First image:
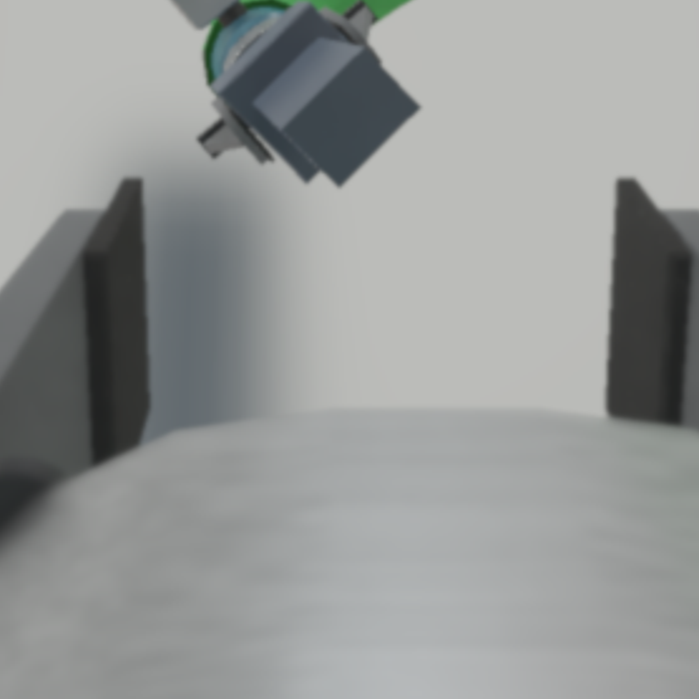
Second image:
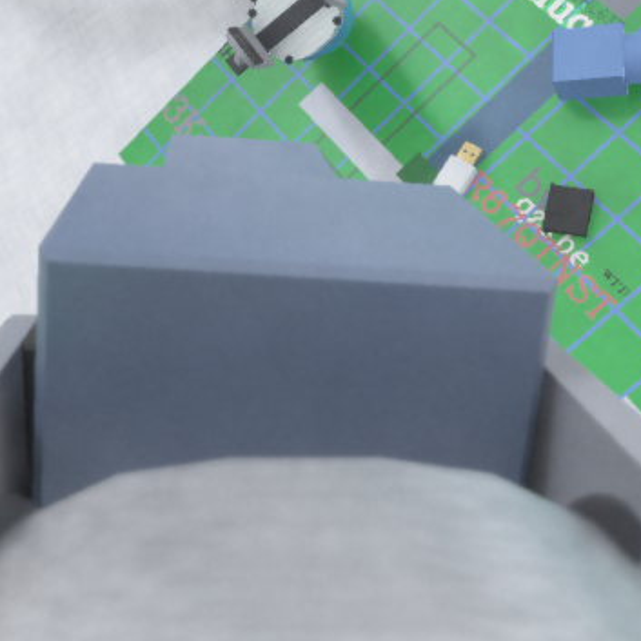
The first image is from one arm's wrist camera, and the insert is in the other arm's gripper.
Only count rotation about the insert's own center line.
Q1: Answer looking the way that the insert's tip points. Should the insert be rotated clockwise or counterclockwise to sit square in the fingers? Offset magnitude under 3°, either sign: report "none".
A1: Counterclockwise
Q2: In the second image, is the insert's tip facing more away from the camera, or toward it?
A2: Away
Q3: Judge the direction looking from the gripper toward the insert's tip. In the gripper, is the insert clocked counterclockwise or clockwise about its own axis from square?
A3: Clockwise
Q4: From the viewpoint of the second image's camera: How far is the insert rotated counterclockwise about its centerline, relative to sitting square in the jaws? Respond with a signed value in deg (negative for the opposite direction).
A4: -4
